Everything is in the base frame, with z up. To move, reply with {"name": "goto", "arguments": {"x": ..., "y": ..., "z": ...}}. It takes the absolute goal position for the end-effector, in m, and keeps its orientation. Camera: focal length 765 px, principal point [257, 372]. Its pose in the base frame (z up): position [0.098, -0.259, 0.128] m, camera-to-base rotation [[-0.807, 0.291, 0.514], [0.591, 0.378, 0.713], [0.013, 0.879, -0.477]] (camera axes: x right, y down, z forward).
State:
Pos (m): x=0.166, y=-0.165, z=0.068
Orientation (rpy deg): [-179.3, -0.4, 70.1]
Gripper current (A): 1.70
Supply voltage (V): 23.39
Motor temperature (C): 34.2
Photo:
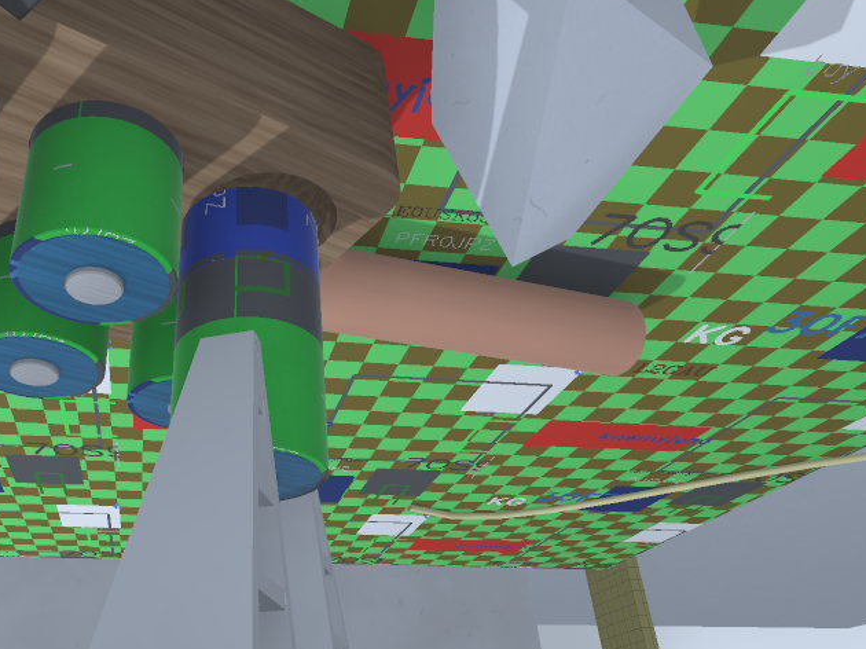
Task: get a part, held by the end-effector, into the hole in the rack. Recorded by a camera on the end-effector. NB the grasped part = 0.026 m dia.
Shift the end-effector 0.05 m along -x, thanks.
{"name": "goto", "arguments": {"x": 0.116, "y": -0.165, "z": 0.068}}
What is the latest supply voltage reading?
23.39 V
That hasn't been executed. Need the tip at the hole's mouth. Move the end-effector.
{"name": "goto", "arguments": {"x": 0.163, "y": -0.164, "z": 0.066}}
